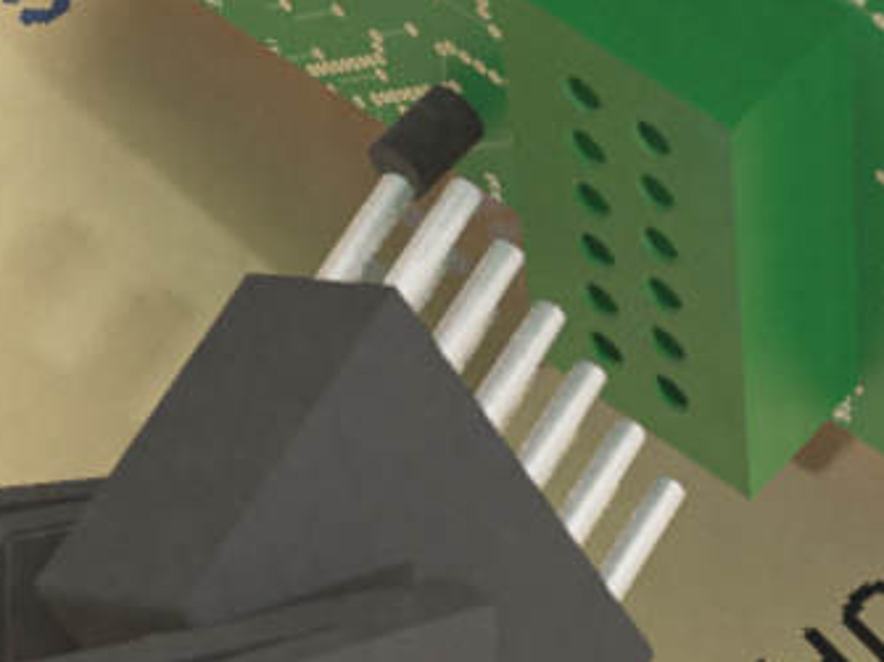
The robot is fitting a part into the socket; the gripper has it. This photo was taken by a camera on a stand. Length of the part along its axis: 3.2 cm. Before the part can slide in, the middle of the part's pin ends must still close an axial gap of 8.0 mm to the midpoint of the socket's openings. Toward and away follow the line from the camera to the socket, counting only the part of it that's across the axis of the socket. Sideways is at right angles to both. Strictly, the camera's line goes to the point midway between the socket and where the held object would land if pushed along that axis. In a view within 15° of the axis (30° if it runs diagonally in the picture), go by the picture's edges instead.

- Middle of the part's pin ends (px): (536, 339)
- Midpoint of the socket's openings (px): (626, 248)
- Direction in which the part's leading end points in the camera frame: [0.46, -0.72, 0.52]
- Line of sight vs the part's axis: 62 degrees
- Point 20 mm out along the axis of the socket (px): (398, 478)
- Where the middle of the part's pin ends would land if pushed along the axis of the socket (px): (626, 248)
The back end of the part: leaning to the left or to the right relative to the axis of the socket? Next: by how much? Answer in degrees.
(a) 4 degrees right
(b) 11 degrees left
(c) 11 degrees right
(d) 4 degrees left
c
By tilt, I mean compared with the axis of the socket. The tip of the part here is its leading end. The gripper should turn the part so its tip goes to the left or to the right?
So the tip goes to the right.
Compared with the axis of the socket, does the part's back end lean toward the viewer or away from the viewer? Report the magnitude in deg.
5 degrees toward
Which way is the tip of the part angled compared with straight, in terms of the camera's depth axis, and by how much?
Away from the camera, 5°
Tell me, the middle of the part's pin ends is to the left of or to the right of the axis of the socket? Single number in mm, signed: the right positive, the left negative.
0.0
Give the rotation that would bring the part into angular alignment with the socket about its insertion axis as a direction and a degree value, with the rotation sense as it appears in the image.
clockwise 27 deg
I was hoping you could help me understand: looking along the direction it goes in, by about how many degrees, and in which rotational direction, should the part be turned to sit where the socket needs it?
27° clockwise
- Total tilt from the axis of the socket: 12 degrees
